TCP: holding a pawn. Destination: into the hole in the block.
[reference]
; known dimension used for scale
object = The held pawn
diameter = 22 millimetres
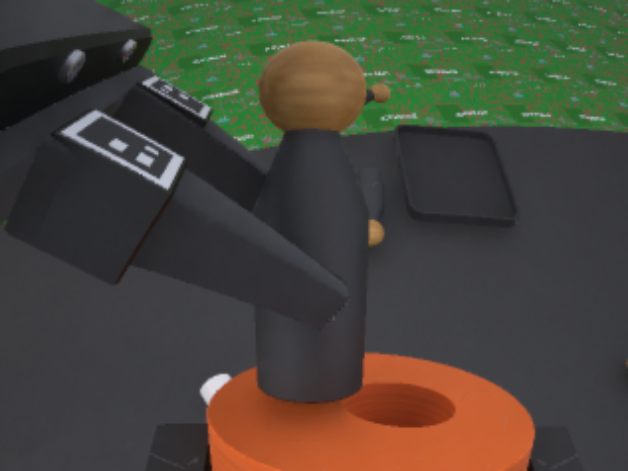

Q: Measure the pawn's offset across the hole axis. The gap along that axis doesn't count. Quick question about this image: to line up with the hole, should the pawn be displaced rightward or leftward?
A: It should be displaced rightward.
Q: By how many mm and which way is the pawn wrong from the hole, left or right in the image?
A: 19.1 mm left
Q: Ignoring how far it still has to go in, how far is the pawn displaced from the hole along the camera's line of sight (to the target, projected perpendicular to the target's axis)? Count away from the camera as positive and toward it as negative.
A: -2.7 mm
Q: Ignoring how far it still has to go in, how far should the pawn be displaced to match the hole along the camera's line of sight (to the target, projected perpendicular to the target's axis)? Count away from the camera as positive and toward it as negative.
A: +2.7 mm
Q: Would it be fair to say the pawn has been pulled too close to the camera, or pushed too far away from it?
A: pulled
